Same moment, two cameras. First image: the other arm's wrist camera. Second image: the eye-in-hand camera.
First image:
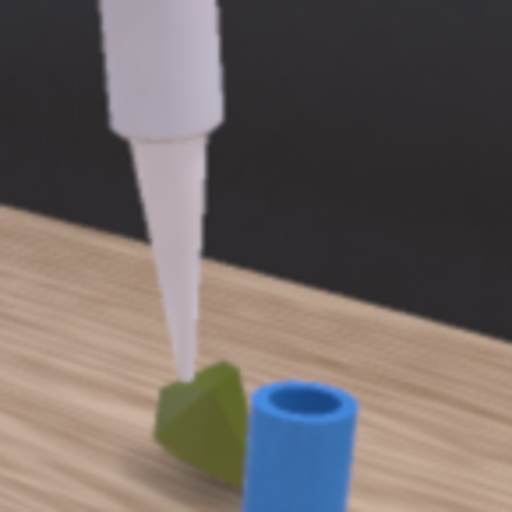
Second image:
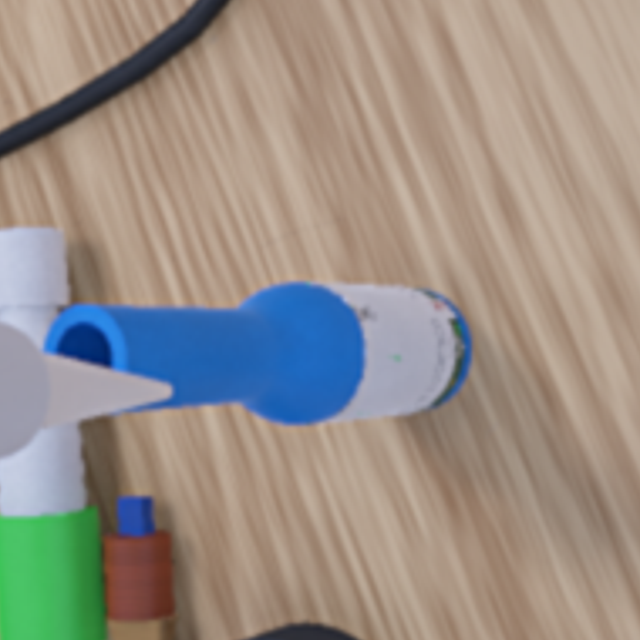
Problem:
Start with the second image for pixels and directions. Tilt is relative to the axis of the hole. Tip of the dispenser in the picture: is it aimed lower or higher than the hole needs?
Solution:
lower
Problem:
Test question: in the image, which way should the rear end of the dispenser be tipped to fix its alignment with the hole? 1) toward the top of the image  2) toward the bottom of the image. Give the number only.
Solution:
2
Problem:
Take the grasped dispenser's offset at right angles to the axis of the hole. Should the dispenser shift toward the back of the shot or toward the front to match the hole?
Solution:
Toward the back
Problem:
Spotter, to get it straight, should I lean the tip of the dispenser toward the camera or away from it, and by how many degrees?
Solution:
Toward the camera, 10°
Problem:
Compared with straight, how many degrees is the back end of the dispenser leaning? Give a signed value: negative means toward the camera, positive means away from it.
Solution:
-10°
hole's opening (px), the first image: (304, 401)
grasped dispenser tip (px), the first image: (186, 378)
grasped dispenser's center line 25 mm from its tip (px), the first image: (174, 221)
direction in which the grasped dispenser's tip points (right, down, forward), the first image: [0.06, 0.86, 0.50]
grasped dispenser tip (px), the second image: (165, 391)
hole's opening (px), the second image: (83, 360)
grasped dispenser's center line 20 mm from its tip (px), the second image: (87, 390)
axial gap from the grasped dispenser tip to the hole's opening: 5 mm
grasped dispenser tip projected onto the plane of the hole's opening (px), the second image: (187, 389)
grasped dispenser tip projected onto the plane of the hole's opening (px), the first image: (184, 409)
